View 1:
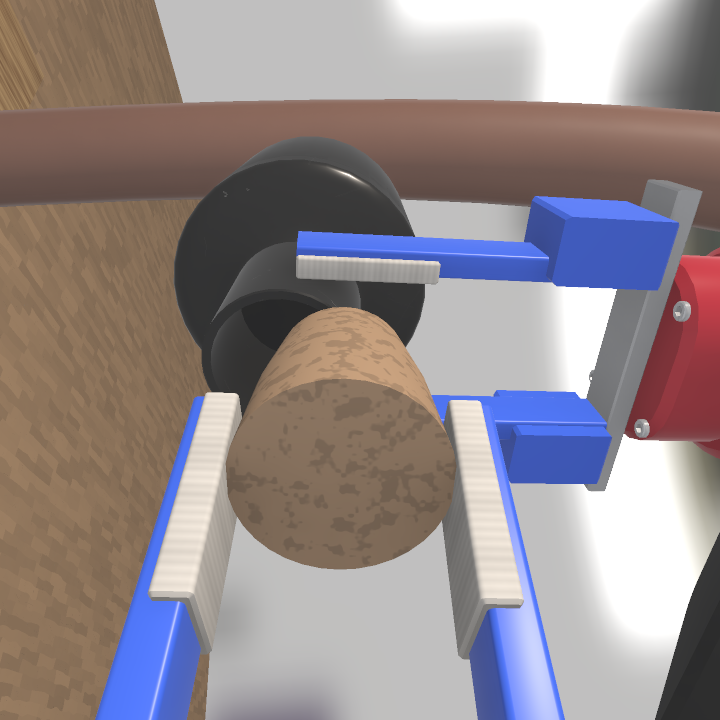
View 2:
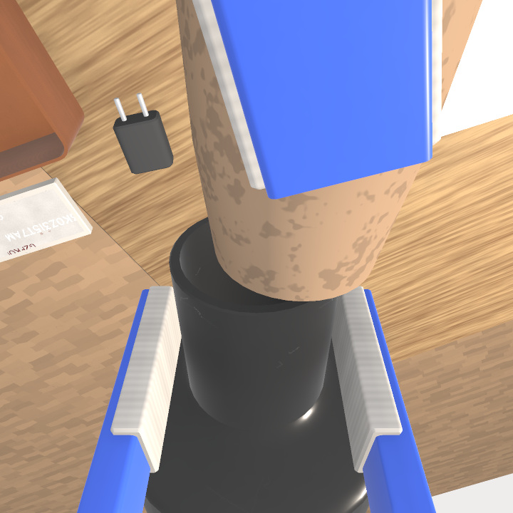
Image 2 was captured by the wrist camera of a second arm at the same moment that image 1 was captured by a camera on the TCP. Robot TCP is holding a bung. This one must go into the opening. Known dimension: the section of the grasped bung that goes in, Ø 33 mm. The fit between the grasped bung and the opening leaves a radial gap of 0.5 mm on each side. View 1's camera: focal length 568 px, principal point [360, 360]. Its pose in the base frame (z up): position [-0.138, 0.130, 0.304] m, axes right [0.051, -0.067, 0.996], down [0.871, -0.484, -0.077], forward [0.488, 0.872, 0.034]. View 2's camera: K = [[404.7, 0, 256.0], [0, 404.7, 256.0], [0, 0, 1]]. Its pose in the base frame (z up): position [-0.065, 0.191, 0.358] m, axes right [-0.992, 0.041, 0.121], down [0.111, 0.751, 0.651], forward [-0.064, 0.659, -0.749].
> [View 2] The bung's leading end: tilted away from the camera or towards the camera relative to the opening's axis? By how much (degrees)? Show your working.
If it were straight, the bung would be seen about 54° from end-on
It's seen about 54° from end-on
Its tail end leans 54 - 54 = 0°
Final answer: 0°

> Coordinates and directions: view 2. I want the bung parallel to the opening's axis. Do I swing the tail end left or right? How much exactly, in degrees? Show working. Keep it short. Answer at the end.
Leading end at [293, 245]
10 mm back along its center line: [299, 195]
If it were straight, that would be at [297, 195]
The difference has a component of 2.1 px right
At about 6.23 px/mm, that's 2.1 / 6.23 = 0.3 mm
Its tail end leans asin(0.3 / 10) = 2° that way, so its leading end points left
Final answer: Left, 2°

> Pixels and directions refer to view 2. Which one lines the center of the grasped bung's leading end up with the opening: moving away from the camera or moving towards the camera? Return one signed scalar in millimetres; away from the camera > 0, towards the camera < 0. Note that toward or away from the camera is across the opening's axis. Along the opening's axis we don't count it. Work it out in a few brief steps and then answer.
View 2: leading end at [293, 245], opening at [256, 251]
View 1: leading end at [342, 368], opening at [282, 365]
Let g be the gap along the axis, d the offset away from view 2's camera, and s the offset to the right in view 2
s ≈ 7.3 mm
In view 2 it looks 1.0 mm out along the axis: 0.8 g + 0.61 d - 0.03 s = 1.0
In view 1 it looks 12.7 mm across the axis (right is positive): -0.99 d - 0.15 s = 12.7
Solving: g = 12.1 mm, d = -13.9 mm
Final answer: 13.9
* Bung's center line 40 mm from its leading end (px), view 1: [341, 481]
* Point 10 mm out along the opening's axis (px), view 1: [277, 386]
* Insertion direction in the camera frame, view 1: [-0.01, -0.45, 0.90]
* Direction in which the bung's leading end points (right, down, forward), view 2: [-0.03, 0.78, 0.62]
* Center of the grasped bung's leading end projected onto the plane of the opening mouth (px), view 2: [290, 295]
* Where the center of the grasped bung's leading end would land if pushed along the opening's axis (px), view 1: [343, 344]

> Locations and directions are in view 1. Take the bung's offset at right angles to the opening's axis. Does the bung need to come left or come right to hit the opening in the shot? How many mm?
Left, 13.6 mm
